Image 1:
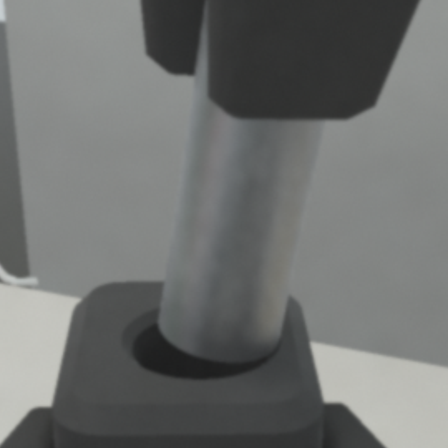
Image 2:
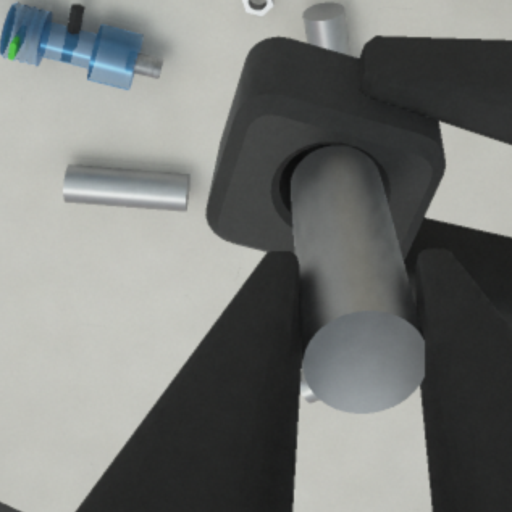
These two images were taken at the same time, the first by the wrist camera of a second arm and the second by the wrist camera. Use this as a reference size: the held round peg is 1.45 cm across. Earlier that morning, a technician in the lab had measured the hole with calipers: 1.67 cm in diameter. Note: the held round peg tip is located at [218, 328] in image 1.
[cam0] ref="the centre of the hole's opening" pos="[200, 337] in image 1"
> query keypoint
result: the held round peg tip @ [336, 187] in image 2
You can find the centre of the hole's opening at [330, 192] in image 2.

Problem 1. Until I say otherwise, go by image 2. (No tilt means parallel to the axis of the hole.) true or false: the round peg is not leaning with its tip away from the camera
false

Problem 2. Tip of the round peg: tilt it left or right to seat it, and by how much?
Right by 5°

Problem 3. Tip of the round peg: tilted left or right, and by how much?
Left by 5°

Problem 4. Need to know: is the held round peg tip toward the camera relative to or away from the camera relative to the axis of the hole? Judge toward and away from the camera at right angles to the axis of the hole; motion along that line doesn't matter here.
Toward
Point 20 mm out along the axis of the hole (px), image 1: [199, 180]
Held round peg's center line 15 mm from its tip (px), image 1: [239, 215]
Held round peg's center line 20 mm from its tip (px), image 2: [346, 251]
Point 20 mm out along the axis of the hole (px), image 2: [328, 272]
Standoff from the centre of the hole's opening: 1.3 mm
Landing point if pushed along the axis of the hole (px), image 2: [336, 182]
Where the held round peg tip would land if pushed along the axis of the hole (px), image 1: [218, 338]

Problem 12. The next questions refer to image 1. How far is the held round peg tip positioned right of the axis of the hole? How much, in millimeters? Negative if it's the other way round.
+2.1

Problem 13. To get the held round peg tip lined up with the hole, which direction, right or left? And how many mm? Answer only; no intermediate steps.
2.1 mm left
